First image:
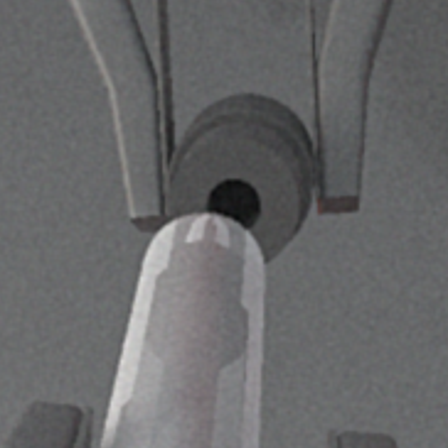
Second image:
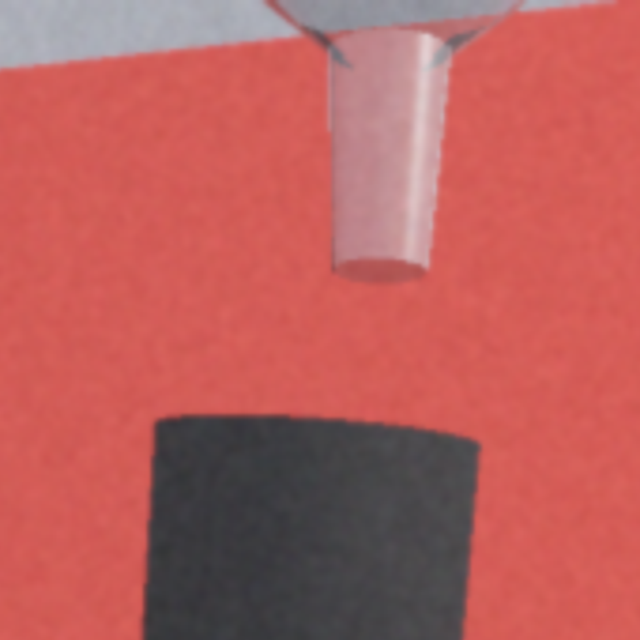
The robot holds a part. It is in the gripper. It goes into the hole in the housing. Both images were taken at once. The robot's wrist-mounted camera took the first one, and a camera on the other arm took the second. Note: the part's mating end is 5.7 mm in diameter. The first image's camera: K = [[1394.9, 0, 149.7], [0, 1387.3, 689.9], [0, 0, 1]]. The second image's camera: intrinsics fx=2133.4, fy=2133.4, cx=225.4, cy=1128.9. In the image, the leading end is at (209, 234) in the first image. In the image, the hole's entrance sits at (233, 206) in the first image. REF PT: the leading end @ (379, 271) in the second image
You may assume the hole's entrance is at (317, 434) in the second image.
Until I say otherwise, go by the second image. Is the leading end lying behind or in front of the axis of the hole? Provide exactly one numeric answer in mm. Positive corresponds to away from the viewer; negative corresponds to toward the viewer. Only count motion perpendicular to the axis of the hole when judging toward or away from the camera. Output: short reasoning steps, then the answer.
The second image: leading end at (379, 271), hole at (317, 434)
The first image: leading end at (209, 234), hole at (233, 206)
Let g be the gap along the axis, d the offset away from the second image's camera, and s the offset to the right in the second image
s ≈ 2.4 mm
In the second image it looks 7.7 mm out along the axis: 1.0 g - 0.1 d = 7.7
In the first image it looks 3.8 mm out along the axis: 0.22 g + 0.9 d + 0.39 s = 3.8
Solving: g = 7.8 mm, d = 1.3 mm
So: 1.3
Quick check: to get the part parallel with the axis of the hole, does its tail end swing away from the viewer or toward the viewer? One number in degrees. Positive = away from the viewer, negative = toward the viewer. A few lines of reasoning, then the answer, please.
Leading end at (379, 271)
10 mm back along its center line: (389, 52)
If it were straight, that would be at (397, 46)
The difference has a component of 5.8 px away from the viewer
At about 5.93 px/mm, that's 5.8 / 5.93 = 1.0 mm
Its tail end leans asin(1.0 / 10) = 6° that way, so its leading end points toward the viewer
So: -6
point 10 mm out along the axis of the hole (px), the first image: (227, 225)
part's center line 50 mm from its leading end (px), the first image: (184, 422)
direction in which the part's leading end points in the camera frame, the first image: [0.08, -0.59, 0.80]
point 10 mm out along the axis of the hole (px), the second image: (333, 214)
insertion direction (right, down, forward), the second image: [-0.07, 0.97, 0.22]
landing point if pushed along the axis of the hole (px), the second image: (366, 440)
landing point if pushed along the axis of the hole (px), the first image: (214, 219)
